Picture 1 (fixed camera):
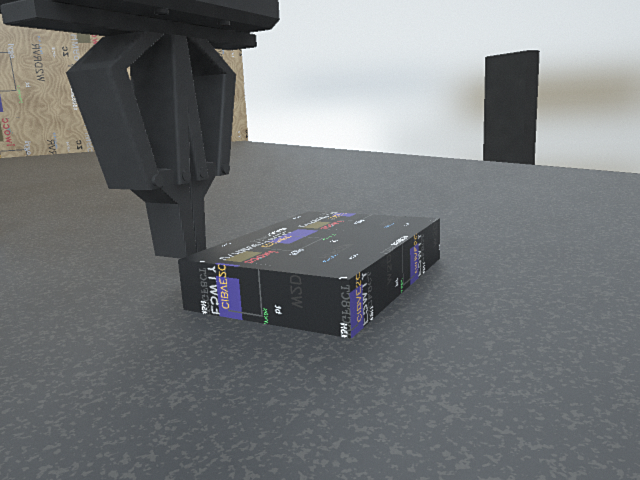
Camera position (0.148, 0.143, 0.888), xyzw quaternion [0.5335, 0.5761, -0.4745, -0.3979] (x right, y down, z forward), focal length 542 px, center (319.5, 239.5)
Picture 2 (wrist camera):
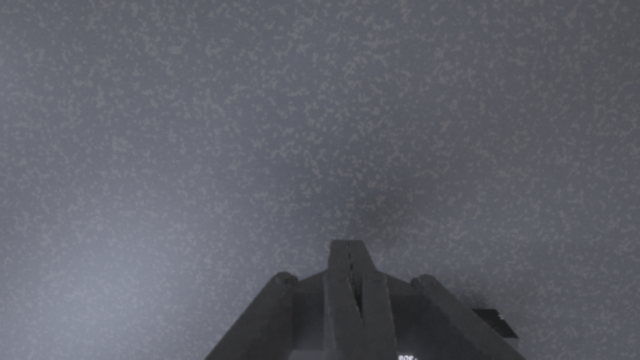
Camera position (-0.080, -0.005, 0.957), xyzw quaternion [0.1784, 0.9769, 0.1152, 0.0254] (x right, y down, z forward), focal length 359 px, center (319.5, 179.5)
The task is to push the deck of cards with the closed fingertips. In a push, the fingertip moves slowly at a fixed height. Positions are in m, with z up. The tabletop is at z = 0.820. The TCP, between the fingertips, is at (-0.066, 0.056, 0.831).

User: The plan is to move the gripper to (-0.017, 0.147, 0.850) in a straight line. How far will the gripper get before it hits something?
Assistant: About 0.018 m
